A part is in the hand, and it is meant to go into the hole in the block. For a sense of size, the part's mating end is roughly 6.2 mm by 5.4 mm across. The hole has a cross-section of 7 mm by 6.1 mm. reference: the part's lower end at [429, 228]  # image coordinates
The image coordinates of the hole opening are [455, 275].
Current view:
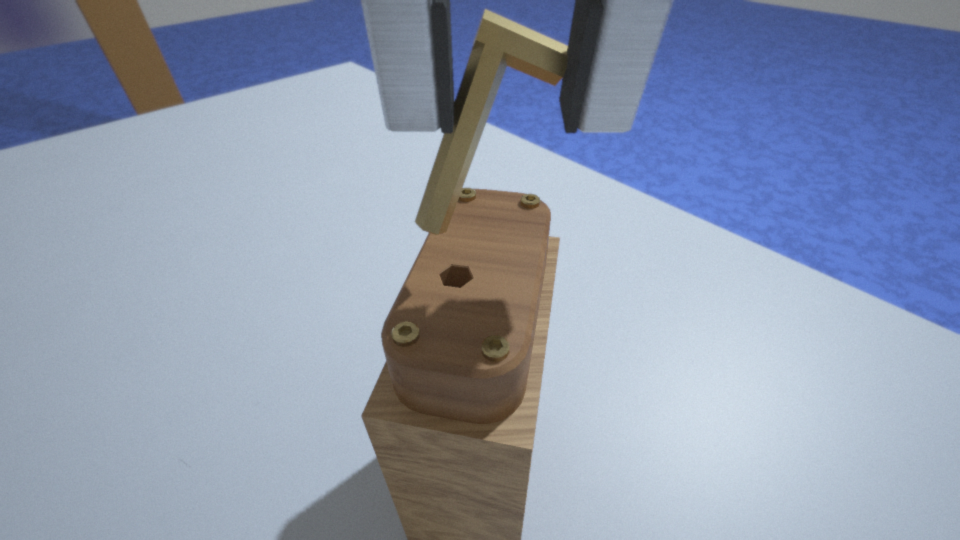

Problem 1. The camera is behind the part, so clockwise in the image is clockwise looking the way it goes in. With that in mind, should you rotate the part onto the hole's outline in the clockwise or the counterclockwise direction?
Rotate it in the clockwise direction.
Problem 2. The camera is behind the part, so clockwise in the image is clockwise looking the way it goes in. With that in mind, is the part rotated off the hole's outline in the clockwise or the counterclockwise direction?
It's rotated off in the counterclockwise direction.
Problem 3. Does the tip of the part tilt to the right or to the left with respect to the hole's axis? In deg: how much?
Left, 24 degrees
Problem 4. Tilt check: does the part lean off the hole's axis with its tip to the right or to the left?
Left
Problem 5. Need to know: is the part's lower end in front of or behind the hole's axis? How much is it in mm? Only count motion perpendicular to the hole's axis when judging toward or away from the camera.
Behind, 1.3 mm
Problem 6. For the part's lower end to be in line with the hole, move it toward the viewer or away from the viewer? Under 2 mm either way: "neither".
neither
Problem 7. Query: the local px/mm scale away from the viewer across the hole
3.3
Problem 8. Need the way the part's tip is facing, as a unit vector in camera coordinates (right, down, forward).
[-0.35, 0.86, 0.37]
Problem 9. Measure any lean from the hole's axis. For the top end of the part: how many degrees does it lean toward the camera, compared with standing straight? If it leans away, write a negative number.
-16°
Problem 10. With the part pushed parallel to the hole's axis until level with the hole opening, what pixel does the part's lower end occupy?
[435, 273]
